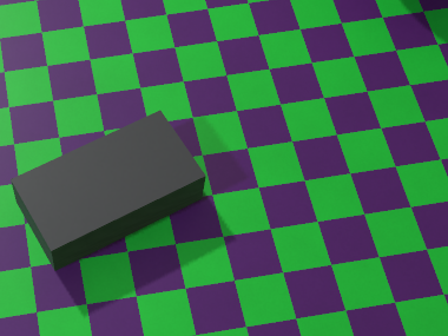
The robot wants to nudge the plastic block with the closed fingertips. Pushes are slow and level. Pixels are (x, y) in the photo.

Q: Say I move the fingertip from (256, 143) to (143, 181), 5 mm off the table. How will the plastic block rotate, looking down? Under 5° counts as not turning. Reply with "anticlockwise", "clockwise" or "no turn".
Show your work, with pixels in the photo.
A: In the photo, it goes mostly left.
The center of mass is at (108, 189). Projected to the push's height, it's at (108, 195).
The push's line passes through the center of mass.
Pushing left, through the center of mass, slides it with almost no turn.
Answer: no turn
